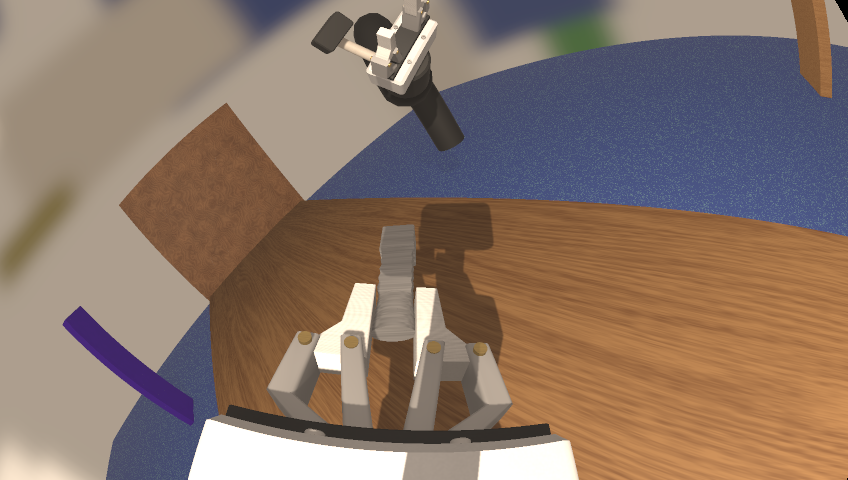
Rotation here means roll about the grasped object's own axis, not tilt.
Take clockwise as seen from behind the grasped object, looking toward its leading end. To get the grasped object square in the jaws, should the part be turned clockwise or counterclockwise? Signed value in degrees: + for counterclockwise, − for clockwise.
-10
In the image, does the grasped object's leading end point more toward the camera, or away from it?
Away
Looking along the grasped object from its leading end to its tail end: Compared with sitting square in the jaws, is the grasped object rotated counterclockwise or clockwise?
Clockwise
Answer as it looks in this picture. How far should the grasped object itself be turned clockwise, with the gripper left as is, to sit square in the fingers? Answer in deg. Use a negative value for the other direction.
10
